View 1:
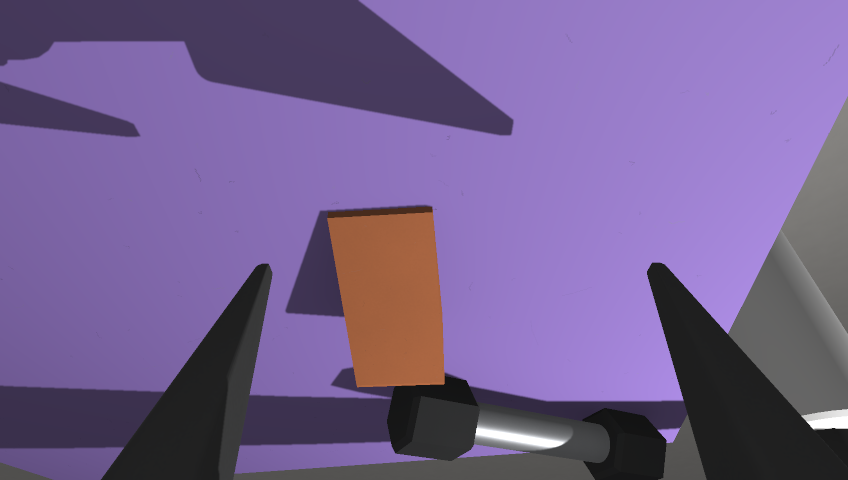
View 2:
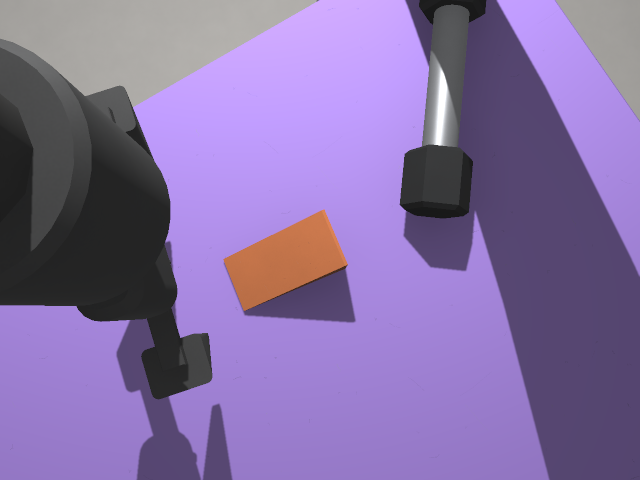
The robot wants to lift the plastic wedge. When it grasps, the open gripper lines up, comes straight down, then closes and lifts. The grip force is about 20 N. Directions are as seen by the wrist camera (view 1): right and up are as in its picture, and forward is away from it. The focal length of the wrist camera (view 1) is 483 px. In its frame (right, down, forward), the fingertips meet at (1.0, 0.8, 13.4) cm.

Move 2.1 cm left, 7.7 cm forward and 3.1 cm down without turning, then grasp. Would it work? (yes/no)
yes

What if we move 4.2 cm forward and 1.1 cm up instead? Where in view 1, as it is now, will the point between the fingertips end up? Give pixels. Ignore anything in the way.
(451, 232)

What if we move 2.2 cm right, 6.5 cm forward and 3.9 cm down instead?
(500, 353)

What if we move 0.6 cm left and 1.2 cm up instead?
(438, 226)

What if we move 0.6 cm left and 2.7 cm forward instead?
(434, 263)

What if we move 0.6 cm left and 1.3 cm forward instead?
(438, 265)

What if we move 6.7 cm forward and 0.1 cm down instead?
(448, 261)
